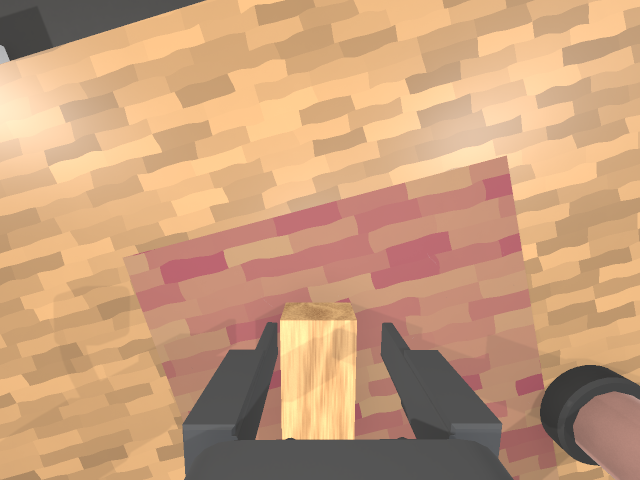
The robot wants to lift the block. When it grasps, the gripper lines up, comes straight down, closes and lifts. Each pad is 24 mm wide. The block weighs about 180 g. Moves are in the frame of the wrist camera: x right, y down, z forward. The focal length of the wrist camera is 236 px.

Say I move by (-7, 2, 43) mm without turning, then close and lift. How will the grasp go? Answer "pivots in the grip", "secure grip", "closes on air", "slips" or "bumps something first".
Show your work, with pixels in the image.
Open fingertips: (278, 320) and (360, 320)
Their height above the table: 18 mm
Way in: clear.
The fingers overlap it by 18 mm from their tips.
Width at the pads: 58 mm
Once gripped, the pads press on it head-on.
Weight: about 180 g
Center of mass: (318, 386), 62 mm horizontally from the middle of where it's gripped
The pads can hold that.
Answer: secure grip

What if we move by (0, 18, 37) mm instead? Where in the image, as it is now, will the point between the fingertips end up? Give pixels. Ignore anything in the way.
(327, 342)

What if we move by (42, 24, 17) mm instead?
(385, 362)

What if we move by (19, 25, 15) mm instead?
(354, 364)

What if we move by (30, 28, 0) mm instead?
(374, 381)

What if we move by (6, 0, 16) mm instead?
(337, 330)

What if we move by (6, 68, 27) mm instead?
(335, 411)

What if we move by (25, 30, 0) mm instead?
(366, 384)
